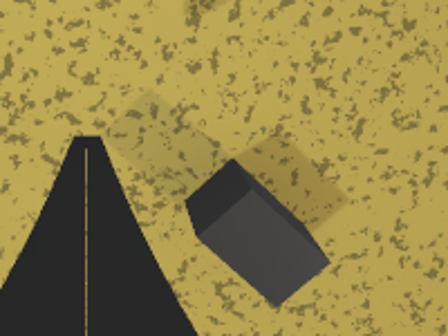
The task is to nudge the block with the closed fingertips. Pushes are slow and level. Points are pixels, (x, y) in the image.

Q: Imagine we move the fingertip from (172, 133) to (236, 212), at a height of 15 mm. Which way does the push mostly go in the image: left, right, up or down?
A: down

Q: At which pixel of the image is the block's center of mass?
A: (253, 230)

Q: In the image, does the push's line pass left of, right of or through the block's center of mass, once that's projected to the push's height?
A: Through it

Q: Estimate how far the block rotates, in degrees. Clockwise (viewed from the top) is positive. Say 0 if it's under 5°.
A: 0
